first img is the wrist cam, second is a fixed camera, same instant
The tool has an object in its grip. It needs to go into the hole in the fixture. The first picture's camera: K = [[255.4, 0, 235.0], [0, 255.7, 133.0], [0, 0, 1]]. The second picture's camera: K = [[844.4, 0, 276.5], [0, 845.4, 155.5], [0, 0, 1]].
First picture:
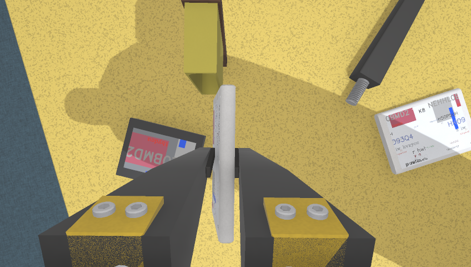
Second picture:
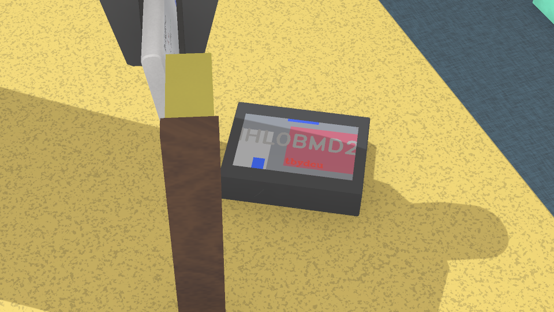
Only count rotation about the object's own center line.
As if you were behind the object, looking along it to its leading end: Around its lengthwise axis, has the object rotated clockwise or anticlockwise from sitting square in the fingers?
Clockwise
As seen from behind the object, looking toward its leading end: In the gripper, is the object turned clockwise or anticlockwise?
Clockwise
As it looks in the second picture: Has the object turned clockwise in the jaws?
No
